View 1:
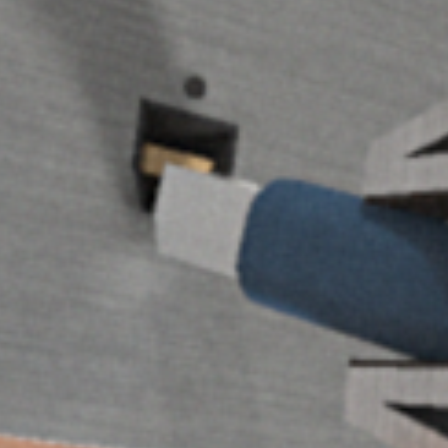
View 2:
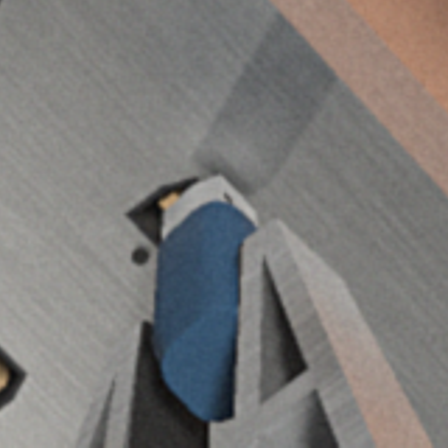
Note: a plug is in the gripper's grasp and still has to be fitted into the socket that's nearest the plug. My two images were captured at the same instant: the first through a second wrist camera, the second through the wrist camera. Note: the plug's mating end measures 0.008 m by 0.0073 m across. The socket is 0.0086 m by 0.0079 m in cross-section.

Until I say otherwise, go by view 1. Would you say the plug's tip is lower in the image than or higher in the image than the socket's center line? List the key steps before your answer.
Leading end at (192, 213), socket at (184, 166)
Gap along the axis ≈ 2.5 mm
Pushed straight in, it lands at (175, 214)
Its miss has a component of 47.6 px toward the bottom of the picture
Scale that way ≈ 11.92 px/mm
Offset = 47.6 / 11.92 = 4.0 mm
=> Lower
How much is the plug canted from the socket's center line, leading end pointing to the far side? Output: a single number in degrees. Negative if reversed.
-3
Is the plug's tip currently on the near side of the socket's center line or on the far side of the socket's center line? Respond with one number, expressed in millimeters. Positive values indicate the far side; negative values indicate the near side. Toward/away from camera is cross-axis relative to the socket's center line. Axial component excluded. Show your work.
View 1: leading end at (192, 213), socket at (184, 166)
View 2: leading end at (213, 214), socket at (185, 222)
Let g be the gap along the axis, d the offset away from view 1's camera, and s the offset downward in view 1
s ≈ 4.0 mm
In view 1 it looks 0.3 mm out along the axis: 0.57 g + 0.82 d - 0.02 s = 0.3
In view 2 it looks -1.3 mm out along the axis: 0.53 g - 0.37 d - 0.76 s = -1.3
Solving: g = 2.4 mm, d = -1.2 mm
=> -1.2
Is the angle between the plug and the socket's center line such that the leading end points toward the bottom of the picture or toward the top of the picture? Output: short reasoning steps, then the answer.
Leading end at (192, 213)
20 mm back along its center line: (354, 264)
If it were straight, that would be at (344, 208)
The difference has a component of 57.3 px toward the bottom of the picture
At about 12.98 px/mm, that's 57.3 / 12.98 = 4.4 mm
Its back end leans asin(4.4 / 20) = 13° that way, so its leading end points toward the top of the picture
=> Up
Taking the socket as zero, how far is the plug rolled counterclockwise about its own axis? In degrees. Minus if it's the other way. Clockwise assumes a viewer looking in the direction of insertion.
2
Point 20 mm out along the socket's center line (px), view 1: (333, 156)
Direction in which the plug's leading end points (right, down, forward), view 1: [-0.77, -0.27, 0.58]
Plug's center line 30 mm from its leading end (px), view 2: (218, 330)
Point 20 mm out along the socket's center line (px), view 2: (166, 333)
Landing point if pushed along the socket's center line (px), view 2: (215, 202)
